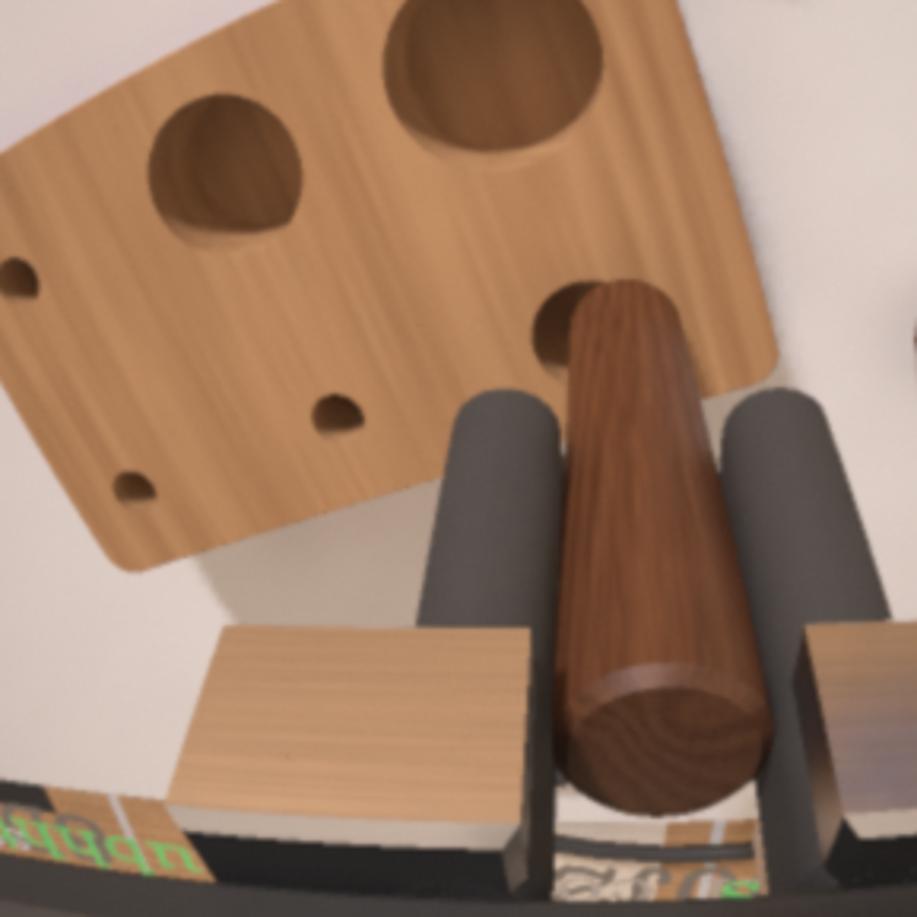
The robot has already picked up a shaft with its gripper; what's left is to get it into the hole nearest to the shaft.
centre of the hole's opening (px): (590, 336)
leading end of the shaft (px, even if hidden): (626, 328)
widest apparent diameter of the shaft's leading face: 95 px
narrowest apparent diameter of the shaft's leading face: 87 px
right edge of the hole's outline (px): (650, 333)
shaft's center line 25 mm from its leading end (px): (633, 406)
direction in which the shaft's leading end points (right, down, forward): [0.00, -0.53, 0.85]
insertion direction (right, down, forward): [0.00, -0.53, 0.85]
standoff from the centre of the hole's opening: 2.3 mm
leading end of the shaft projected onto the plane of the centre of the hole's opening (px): (625, 323)

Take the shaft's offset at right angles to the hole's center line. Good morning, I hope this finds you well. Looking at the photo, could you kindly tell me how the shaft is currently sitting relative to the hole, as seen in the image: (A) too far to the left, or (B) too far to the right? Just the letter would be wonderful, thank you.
B

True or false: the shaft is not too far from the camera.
True

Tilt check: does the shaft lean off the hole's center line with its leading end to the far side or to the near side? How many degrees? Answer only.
0°
